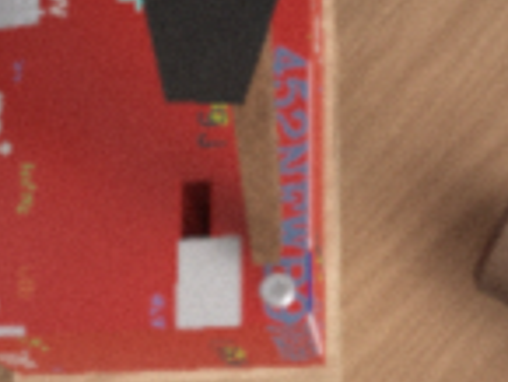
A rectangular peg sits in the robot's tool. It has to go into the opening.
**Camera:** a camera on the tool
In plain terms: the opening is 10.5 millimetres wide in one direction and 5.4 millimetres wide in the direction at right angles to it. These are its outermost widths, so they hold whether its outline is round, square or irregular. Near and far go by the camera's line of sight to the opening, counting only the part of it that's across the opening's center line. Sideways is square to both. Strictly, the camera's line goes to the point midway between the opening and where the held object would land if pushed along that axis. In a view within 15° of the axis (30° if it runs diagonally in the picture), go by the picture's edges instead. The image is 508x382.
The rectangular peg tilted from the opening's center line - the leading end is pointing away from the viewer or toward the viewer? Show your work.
Leading end at [268, 239]
30 mm back along its center line: [258, 144]
If it were straight, that would be at [241, 165]
The difference has a component of 12.5 px away from the viewer
At about 6.66 px/mm, that's 12.5 / 6.66 = 1.9 mm
Its upper end leans asin(1.9 / 30) = 4° that way, so its leading end points toward the viewer
Answer: Toward
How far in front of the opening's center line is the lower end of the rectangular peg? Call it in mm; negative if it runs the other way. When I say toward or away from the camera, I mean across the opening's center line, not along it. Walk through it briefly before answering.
Leading end at [268, 239], opening at [194, 208]
Gap along the axis ≈ 2.4 mm
Pushed straight in, it lands at [270, 243]
Its miss has a component of 64.6 px toward the viewer
Scale that way ≈ 5.44 px/mm
Offset = 64.6 / 5.44 = 11.9 mm
Answer: +11.9
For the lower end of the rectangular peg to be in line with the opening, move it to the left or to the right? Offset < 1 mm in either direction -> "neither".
Left
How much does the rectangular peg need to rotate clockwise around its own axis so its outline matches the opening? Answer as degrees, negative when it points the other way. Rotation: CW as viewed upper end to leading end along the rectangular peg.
-2
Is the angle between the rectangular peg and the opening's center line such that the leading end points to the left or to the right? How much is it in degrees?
Left, 6°
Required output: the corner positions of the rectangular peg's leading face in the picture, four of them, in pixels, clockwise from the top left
[256, 213], [282, 212], [280, 265], [253, 265]
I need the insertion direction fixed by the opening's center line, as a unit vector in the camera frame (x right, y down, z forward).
[0.26, 0.16, 0.95]
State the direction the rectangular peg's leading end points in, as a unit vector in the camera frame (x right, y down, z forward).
[0.18, 0.26, 0.95]
